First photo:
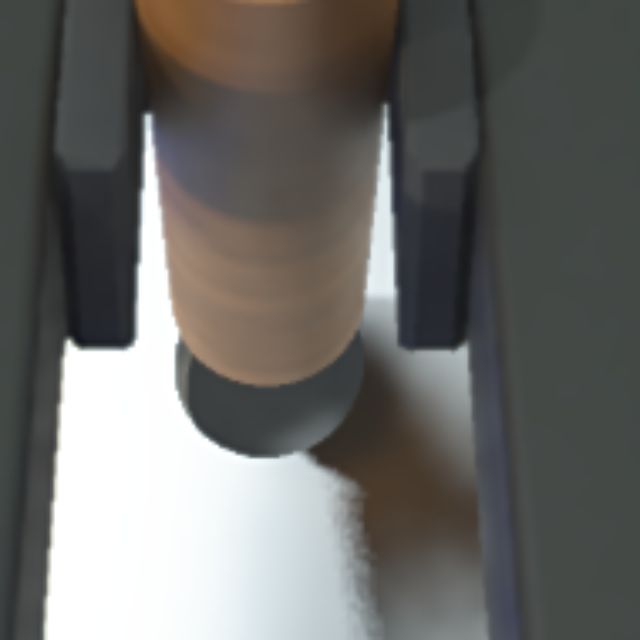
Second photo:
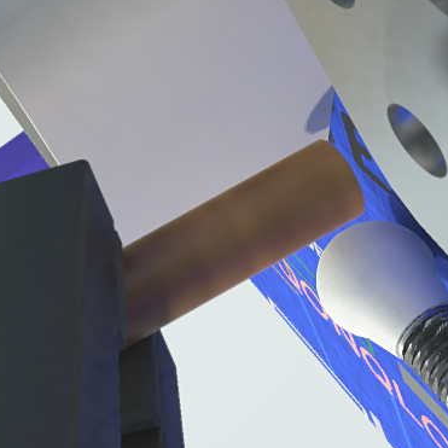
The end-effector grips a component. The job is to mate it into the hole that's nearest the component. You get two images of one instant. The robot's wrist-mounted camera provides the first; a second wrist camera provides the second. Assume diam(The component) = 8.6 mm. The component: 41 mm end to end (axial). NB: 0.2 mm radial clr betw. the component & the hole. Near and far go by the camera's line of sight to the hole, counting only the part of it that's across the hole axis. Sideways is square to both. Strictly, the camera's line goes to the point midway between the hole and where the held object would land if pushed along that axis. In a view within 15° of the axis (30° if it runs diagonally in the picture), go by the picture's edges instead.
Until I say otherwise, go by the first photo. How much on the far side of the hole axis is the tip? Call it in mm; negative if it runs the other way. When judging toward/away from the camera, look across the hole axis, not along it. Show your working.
The first photo: tip at [267, 289], hole at [268, 362]
The second photo: tip at [338, 177], hole at [416, 140]
Let g be the gap along the axis, d the offset away from the first photo's camera, and s the offset to the right in the first photo
s ≈ 1.5 mm
In the first photo it looks 2.8 mm out along the axis: 0.31 g + 0.95 d - 0.02 s = 2.8
In the second photo it looks 7.8 mm out along the axis: 0.95 g + 0.3 d - 0.1 s = 7.8
Solving: g = 8.3 mm, d = 0.3 mm
So: 0.3
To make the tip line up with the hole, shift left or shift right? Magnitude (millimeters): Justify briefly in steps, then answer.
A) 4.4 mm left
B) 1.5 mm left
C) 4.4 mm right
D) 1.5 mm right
Tip at [267, 289], hole at [268, 362]
Gap along the axis ≈ 8.3 mm
Pushed straight in, it lands at [294, 343]
Its miss has a component of 32.0 px right
Scale that way ≈ 21.78 px/mm
Offset = 32.0 / 21.78 = 1.5 mm
So: B
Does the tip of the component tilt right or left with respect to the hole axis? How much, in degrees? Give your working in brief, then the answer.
Tip at [267, 289]
30 mm back along its center line: [267, 19]
If it were straight, that would be at [134, 22]
The difference has a component of 118.8 px right
At about 29.86 px/mm, that's 118.8 / 29.86 = 4.0 mm
Its rear end leans asin(4.0 / 30) = 8° that way, so its tip points left
So: 8° left
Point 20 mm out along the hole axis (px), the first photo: [192, 223]
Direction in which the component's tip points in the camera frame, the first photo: [-0.01, 0.44, 0.90]
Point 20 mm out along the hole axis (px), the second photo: [250, 259]
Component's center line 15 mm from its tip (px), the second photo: [207, 251]
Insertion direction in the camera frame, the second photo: [0.81, -0.58, 0.00]
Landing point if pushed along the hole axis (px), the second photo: [408, 128]
